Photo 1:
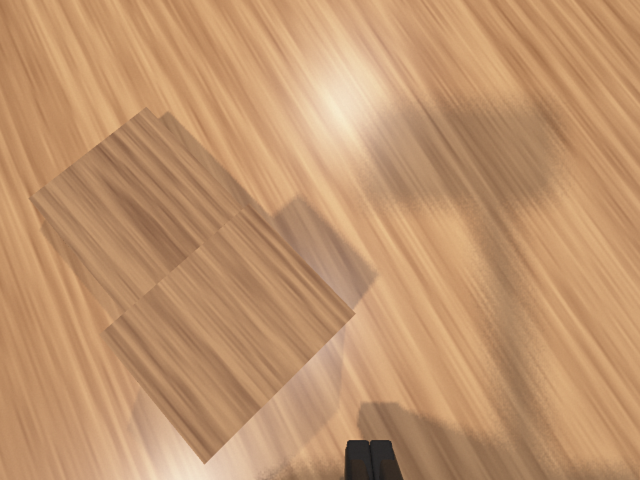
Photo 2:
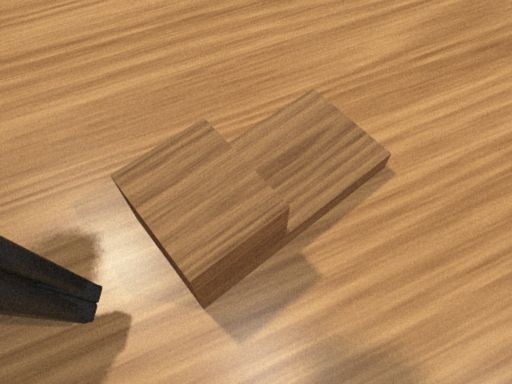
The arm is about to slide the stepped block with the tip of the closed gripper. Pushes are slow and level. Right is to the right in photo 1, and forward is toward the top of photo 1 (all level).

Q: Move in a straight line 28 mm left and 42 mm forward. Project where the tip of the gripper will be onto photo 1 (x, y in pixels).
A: (285, 317)

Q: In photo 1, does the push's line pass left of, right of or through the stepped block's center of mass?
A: Right of it

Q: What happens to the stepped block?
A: It slides, and turns counterclockwise by about 5° (seen from above).
